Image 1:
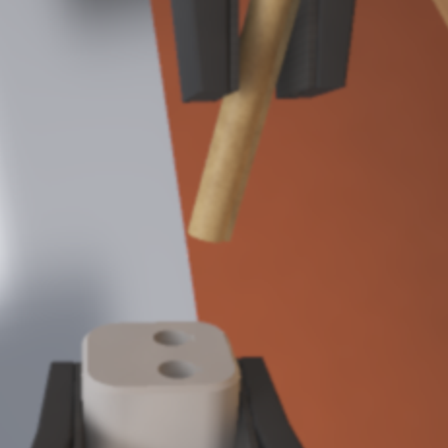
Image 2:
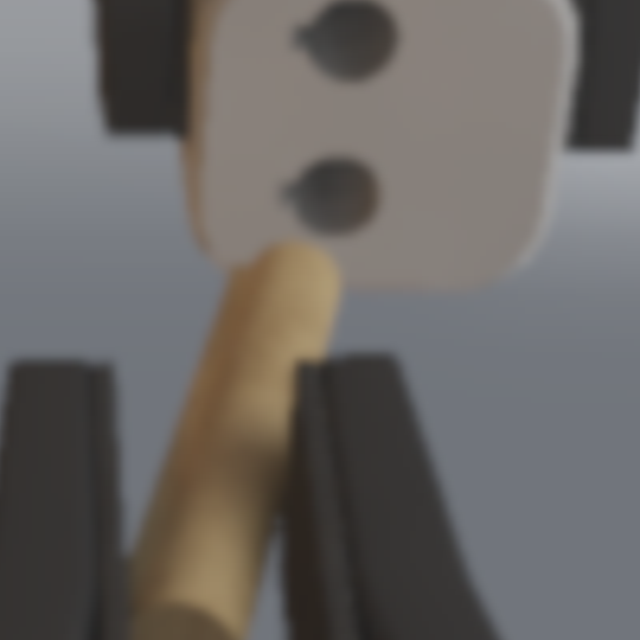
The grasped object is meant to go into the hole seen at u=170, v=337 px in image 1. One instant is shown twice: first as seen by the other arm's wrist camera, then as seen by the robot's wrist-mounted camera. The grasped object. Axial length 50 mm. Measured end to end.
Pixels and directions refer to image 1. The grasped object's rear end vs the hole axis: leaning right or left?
Right

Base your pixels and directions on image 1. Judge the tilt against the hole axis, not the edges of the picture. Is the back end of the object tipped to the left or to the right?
right

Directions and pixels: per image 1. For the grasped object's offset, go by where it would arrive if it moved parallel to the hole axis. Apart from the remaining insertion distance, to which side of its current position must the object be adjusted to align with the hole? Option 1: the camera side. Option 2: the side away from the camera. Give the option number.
2

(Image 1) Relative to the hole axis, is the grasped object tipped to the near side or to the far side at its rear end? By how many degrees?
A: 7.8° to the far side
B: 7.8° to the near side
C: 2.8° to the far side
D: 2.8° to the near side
C

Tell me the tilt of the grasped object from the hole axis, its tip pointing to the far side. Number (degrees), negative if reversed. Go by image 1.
-2.8

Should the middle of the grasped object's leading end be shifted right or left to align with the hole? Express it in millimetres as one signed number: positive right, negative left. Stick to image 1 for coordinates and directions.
-6.6

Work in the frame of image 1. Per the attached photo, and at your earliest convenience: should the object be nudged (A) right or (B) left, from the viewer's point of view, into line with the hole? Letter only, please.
B
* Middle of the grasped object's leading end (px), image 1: (205, 235)
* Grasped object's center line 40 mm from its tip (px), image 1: (265, 18)
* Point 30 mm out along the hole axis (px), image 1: (173, 201)
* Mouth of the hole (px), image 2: (336, 196)
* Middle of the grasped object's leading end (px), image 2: (293, 283)
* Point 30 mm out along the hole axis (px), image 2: (380, 362)
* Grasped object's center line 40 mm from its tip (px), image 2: (207, 565)
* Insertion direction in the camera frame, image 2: [-0.02, -0.48, 0.88]
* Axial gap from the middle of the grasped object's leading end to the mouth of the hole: 23.8 mm
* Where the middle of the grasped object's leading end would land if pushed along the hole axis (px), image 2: (266, 158)
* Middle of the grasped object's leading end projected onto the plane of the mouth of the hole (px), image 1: (201, 343)

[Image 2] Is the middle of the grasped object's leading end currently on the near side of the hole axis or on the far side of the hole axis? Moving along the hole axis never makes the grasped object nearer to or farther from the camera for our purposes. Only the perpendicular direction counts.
Near side

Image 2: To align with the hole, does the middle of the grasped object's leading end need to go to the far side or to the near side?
Far side
